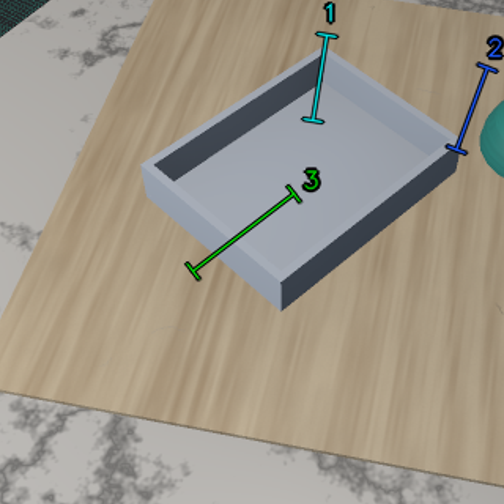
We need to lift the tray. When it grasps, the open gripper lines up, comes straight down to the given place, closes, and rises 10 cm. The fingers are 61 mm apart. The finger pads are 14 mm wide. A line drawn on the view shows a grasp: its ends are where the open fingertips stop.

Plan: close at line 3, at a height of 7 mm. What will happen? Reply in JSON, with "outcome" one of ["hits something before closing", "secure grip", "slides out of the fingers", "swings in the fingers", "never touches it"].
{"outcome": "secure grip"}
